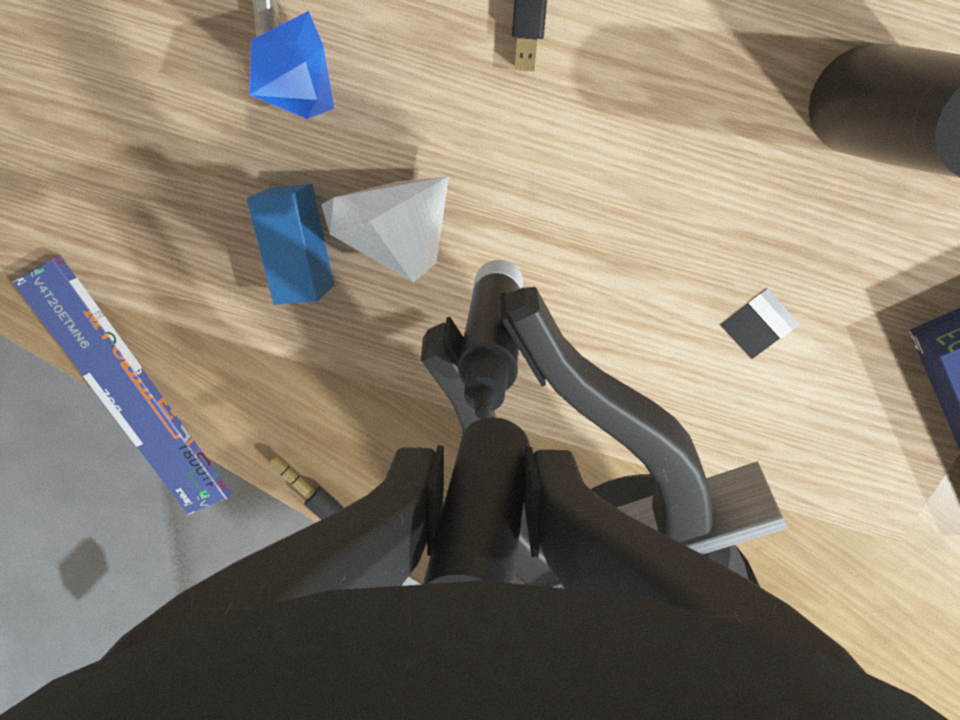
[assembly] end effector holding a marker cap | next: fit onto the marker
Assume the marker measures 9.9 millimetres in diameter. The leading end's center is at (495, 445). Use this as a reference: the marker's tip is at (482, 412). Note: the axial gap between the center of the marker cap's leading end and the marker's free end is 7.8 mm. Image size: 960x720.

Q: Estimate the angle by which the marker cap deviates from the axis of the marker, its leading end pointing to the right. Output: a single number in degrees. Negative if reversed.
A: 3.5

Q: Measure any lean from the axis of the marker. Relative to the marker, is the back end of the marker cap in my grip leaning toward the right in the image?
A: No

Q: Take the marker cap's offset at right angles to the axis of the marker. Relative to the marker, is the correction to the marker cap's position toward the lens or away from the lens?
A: Toward the lens

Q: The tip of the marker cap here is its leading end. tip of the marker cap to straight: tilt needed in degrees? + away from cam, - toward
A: +1.6°

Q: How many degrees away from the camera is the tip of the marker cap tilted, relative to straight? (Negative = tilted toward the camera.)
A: -1.6°

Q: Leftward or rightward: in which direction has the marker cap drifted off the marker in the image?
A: Rightward
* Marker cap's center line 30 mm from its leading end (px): (474, 555)
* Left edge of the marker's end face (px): (475, 411)
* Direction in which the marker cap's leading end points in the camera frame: [0.13, -0.50, 0.86]
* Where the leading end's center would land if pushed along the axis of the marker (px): (497, 423)
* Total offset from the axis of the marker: 4 mm
